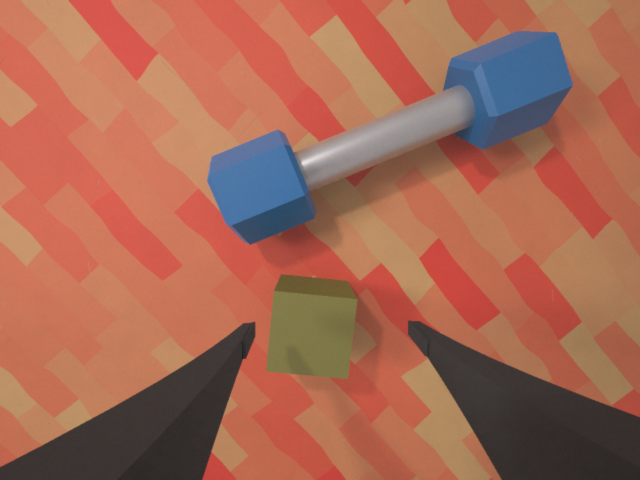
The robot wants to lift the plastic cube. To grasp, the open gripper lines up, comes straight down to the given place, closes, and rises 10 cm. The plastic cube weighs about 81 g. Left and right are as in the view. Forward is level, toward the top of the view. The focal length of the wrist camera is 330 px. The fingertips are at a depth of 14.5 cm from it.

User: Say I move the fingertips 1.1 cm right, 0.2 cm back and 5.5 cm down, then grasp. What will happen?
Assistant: A finger hits the plastic cube on the way in.
